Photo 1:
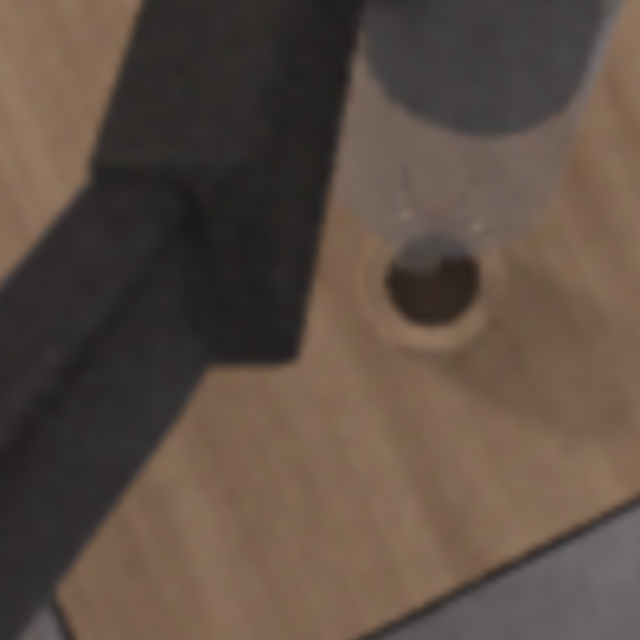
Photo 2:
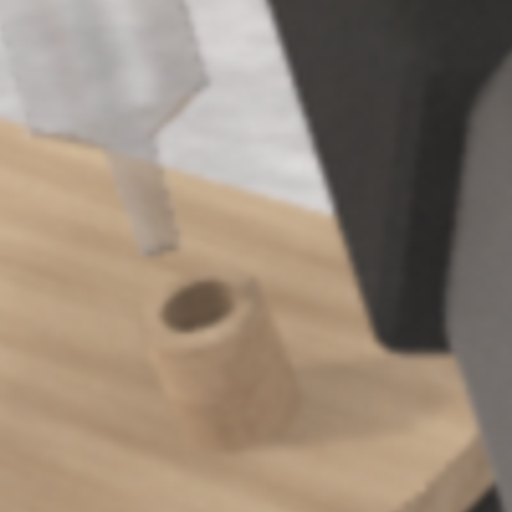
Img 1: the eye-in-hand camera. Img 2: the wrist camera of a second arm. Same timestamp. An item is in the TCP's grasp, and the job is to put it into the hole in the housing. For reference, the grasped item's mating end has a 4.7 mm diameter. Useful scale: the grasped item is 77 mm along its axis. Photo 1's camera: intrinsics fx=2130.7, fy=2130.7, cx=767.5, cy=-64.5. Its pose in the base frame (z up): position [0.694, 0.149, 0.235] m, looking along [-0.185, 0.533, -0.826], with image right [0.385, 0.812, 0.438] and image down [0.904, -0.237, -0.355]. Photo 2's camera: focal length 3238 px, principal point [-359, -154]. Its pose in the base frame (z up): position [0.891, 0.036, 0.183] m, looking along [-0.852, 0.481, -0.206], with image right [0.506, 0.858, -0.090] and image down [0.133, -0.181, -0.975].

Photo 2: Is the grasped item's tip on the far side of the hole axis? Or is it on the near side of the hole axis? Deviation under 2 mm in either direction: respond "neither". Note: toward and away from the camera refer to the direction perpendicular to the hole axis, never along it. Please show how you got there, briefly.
Tip at [161, 250], hole at [199, 305]
Gap along the axis ≈ 5.7 mm
Pushed straight in, it lands at [181, 302]
Its miss has a component of 9.8 px to the far side
Scale that way ≈ 6.37 px/mm
Offset = 9.8 / 6.37 = 1.5 mm
Answer: neither
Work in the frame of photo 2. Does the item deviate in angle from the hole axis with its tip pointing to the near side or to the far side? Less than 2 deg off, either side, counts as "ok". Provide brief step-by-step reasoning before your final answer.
If it were straight, the item would be seen about 57° from end-on
It's seen about 85° from end-on
Its tail end leans 85 - 57 = 28° to the far side, so its tip points to the near side
Answer: Near side
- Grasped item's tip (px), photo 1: [417, 251]
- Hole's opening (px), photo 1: [433, 280]
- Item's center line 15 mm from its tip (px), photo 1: [448, 137]
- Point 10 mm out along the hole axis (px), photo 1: [430, 270]
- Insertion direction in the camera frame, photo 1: [-0.13, 0.23, 0.97]
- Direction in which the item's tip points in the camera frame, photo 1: [-0.27, 0.63, 0.73]
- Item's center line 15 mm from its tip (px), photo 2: [112, 86]
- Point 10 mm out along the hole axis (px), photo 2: [163, 215]
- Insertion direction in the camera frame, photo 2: [0.38, 0.84, 0.38]
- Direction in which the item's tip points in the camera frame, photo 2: [0.27, 0.96, -0.08]
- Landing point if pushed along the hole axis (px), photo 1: [419, 257]
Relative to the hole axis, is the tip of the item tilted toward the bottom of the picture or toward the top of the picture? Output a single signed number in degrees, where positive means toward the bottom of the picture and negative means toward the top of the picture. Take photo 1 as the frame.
26
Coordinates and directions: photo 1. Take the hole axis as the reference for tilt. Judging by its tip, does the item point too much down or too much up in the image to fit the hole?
down
